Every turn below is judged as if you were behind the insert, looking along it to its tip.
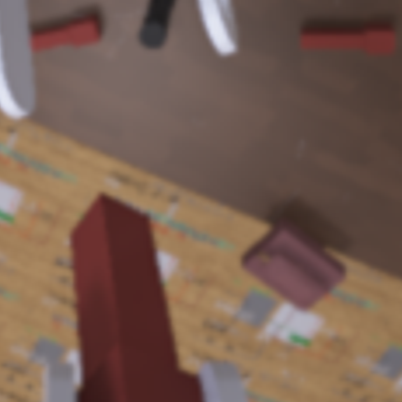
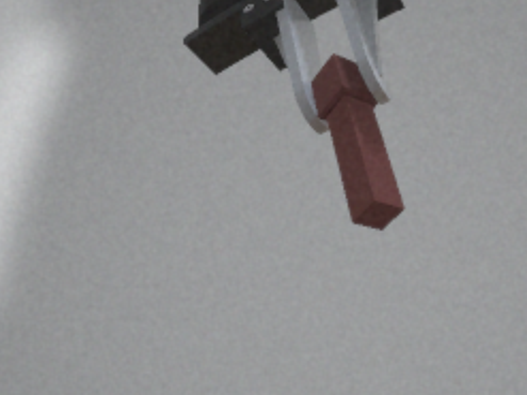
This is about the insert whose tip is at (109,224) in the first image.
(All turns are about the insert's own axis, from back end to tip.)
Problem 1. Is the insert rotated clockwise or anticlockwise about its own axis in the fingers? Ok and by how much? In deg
clockwise, 28 degrees
